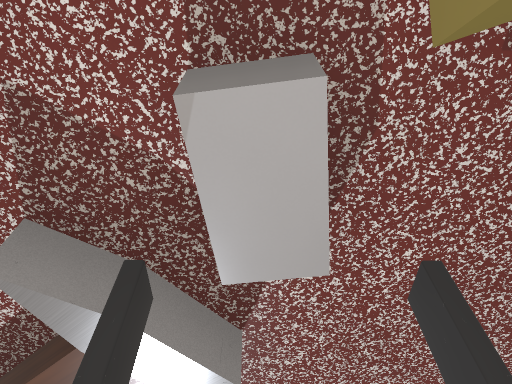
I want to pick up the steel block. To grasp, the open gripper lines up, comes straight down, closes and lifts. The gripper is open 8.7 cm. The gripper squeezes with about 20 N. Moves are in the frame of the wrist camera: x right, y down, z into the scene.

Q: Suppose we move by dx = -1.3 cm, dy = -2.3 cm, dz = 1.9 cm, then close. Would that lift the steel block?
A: Yes
